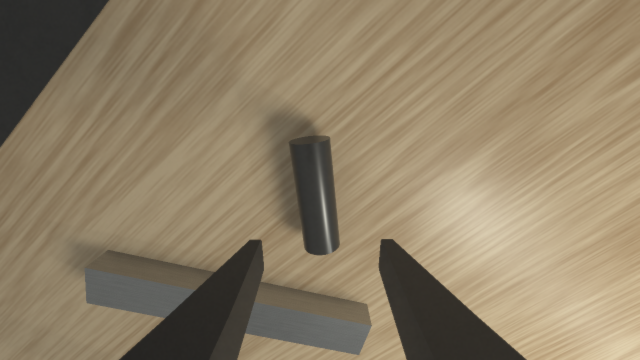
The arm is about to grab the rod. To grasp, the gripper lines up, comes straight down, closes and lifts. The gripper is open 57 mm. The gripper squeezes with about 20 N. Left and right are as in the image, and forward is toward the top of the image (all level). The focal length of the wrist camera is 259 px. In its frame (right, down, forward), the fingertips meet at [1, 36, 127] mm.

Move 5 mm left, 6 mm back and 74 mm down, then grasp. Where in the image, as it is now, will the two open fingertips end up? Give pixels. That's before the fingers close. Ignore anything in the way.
[277, 201] and [351, 201]

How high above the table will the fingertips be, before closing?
30 mm

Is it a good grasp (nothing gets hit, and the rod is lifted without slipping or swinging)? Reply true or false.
false
